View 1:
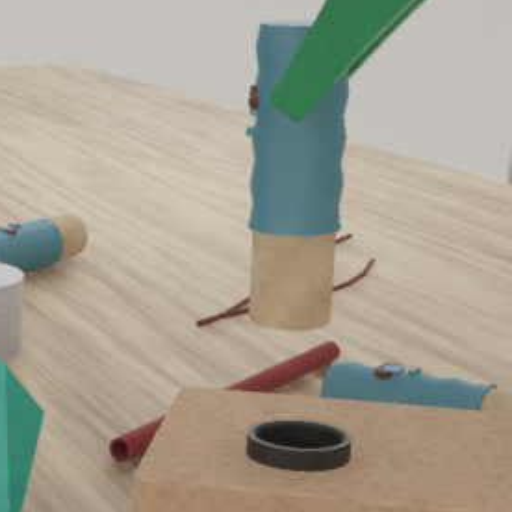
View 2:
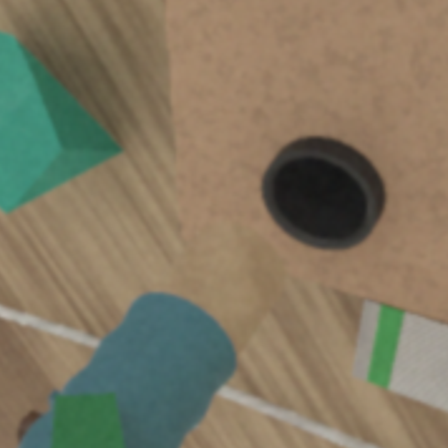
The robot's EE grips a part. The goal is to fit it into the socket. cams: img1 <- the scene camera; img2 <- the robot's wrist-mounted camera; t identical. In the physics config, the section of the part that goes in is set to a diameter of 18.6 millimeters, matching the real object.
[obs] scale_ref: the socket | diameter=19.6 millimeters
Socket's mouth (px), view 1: (299, 434)
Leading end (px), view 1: (289, 321)
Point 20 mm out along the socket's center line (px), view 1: (305, 351)
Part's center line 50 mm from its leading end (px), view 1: (300, 102)
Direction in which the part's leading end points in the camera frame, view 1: [0.02, 0.95, 0.30]
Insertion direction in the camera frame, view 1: [0.00, 0.95, 0.31]
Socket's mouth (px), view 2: (317, 202)
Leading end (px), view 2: (239, 261)
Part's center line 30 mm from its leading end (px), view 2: (157, 372)
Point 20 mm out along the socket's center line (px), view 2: (275, 264)
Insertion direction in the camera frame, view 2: [0.52, -0.63, 0.58]
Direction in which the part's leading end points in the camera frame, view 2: [0.54, -0.62, 0.57]
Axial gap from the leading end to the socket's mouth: 26 mm
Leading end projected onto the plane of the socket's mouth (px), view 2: (297, 181)
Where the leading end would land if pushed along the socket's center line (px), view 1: (281, 428)

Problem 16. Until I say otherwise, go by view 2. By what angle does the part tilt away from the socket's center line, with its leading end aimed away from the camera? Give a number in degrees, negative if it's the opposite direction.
0

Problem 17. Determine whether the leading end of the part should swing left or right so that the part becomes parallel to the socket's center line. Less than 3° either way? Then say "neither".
neither

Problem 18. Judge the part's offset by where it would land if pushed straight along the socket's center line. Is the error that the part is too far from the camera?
No

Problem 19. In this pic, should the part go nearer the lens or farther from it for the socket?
Farther

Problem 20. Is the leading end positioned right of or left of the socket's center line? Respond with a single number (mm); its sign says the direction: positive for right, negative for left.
-5

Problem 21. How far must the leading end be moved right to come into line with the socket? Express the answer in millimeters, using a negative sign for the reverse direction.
5

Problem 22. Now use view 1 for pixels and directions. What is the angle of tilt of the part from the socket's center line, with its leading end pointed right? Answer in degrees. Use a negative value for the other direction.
1

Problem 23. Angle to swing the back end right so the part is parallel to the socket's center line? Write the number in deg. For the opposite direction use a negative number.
1
